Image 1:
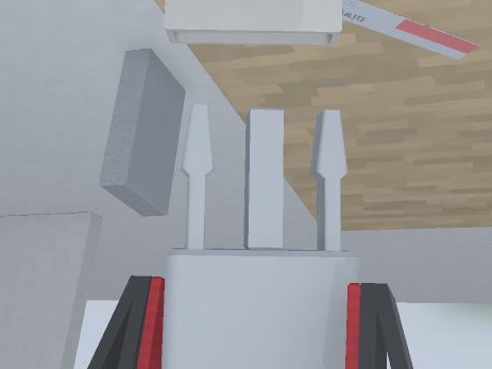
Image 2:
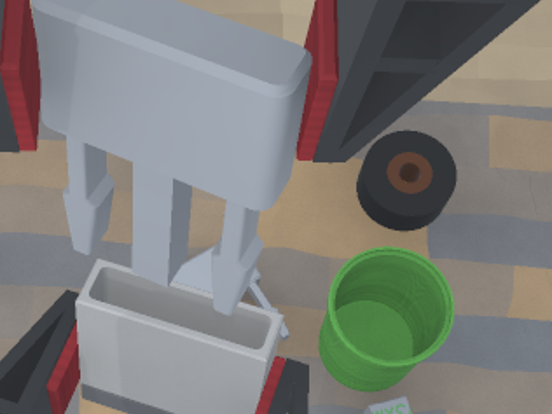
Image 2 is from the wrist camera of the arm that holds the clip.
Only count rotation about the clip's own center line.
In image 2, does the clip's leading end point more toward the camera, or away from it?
away
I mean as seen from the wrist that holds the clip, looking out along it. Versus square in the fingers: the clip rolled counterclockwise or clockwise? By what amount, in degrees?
clockwise, 26 degrees
